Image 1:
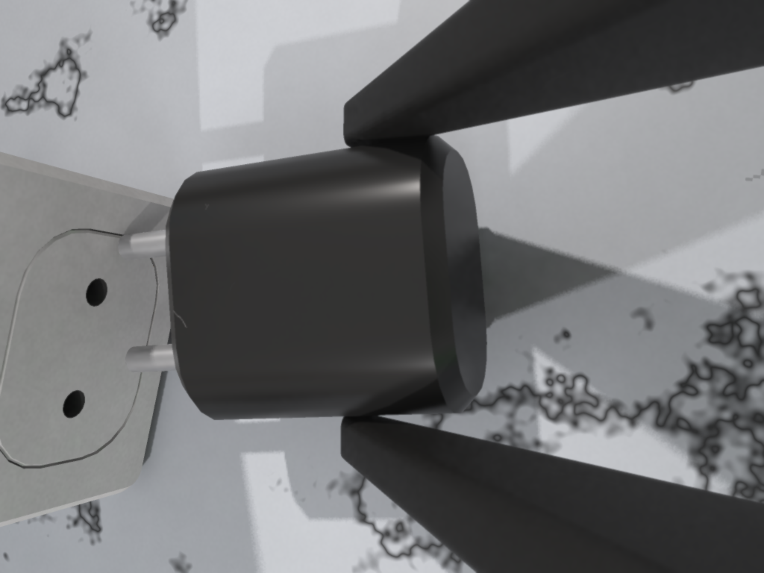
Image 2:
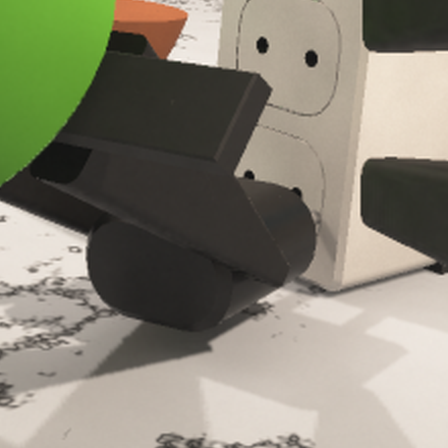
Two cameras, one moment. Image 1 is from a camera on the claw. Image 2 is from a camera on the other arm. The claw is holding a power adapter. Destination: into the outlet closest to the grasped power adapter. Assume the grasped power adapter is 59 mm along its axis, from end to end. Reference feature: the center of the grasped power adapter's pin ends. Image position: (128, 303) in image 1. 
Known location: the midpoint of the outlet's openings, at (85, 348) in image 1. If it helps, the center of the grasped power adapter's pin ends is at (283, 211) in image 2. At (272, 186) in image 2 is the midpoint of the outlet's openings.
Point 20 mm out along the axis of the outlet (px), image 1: (182, 377)
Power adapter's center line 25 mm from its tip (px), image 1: (258, 291)
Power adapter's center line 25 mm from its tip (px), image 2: (232, 234)
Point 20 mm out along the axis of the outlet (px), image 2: (216, 195)
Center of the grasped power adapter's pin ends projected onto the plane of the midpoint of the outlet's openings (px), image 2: (292, 209)
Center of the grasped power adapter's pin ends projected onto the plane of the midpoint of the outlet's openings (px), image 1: (113, 299)
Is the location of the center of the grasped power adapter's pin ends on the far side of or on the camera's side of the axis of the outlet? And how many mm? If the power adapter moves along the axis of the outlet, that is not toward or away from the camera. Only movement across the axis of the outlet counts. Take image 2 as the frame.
6.3 mm to the camera's side
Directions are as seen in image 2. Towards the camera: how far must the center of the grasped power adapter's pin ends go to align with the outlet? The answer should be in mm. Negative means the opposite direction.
-6.3
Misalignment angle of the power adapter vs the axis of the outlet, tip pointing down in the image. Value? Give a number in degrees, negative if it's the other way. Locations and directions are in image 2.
-7.7
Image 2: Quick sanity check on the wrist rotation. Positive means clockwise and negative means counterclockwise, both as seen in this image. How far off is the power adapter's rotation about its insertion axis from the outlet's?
-3.1°
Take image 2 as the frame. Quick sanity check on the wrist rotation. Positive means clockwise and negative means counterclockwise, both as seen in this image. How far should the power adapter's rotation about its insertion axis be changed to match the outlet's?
3.1°
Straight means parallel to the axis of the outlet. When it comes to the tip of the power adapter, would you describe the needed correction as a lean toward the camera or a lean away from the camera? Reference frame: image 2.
Toward
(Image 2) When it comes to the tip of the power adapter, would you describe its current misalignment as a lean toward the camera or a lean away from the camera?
Away
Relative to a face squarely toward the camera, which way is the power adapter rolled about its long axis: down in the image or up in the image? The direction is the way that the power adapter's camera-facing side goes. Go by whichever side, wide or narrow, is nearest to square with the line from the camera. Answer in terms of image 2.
Down
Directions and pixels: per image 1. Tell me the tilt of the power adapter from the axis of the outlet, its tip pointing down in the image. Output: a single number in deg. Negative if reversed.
16.4
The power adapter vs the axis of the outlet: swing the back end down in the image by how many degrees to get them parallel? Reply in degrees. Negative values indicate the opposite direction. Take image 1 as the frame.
16.4
